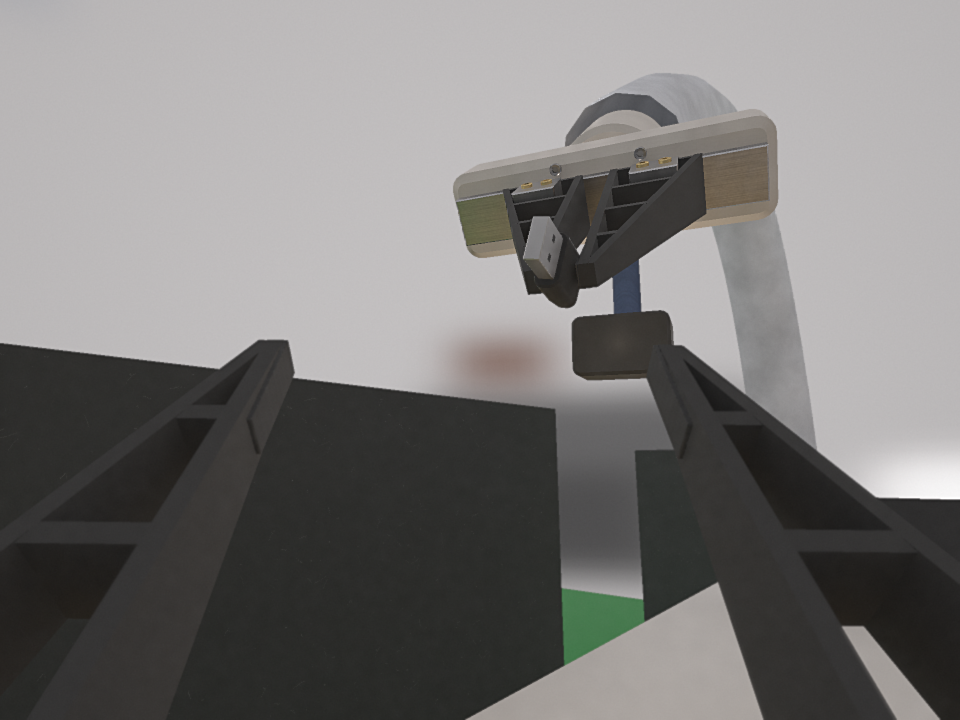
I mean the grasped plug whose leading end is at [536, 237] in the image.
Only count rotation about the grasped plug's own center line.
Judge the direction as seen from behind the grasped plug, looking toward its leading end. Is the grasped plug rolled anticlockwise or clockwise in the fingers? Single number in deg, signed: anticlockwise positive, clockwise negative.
12.1
